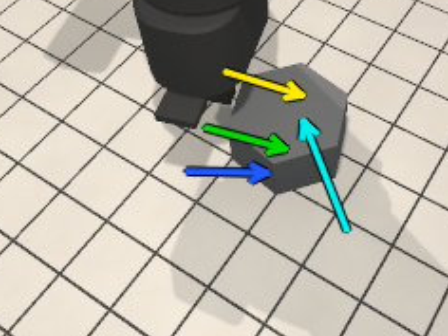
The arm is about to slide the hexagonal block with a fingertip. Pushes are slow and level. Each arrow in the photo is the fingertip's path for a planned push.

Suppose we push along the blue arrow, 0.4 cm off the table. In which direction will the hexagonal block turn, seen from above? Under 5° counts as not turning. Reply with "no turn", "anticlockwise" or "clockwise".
anticlockwise
